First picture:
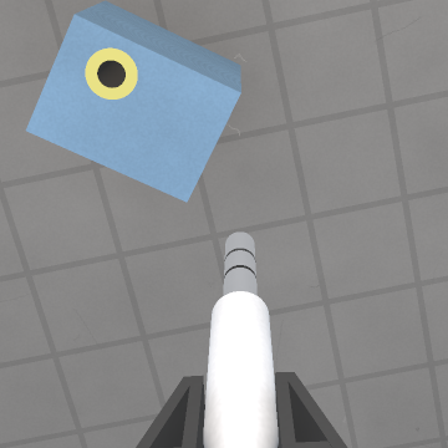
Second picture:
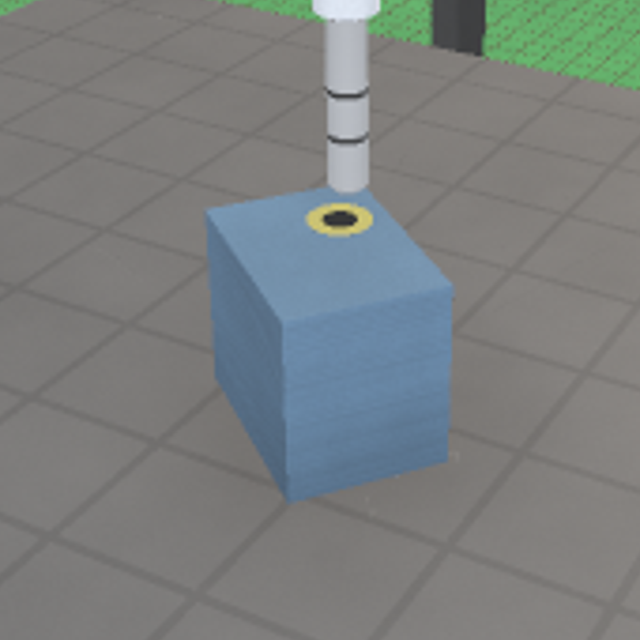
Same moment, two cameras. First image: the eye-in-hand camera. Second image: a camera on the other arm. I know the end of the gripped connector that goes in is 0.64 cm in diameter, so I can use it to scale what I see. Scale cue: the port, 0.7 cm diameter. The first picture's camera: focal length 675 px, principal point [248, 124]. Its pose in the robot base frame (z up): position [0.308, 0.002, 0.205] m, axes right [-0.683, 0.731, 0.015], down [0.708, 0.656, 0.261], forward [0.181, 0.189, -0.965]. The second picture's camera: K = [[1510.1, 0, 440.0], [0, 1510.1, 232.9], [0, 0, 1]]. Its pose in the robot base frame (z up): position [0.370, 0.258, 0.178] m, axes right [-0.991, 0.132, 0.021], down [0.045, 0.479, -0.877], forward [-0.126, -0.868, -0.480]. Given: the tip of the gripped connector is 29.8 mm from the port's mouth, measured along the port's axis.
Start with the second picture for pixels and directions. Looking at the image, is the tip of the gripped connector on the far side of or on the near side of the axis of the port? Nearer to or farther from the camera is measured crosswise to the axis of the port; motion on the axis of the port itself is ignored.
near side

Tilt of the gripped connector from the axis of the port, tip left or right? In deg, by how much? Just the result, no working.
0 degrees
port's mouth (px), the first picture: [111, 74]
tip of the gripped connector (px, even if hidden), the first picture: [239, 243]
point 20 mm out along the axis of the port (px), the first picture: [95, 91]
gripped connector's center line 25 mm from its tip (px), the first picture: [240, 302]
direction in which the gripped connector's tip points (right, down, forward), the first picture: [-0.02, -0.26, 0.97]
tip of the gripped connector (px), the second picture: [348, 187]
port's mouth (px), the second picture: [339, 219]
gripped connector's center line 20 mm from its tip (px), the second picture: [347, 70]
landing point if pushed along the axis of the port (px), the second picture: [349, 345]
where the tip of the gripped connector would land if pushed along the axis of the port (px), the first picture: [239, 194]

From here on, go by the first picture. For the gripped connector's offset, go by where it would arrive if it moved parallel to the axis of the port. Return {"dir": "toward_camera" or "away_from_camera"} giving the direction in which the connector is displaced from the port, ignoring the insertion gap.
{"dir": "away_from_camera"}

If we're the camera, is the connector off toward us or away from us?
away from us
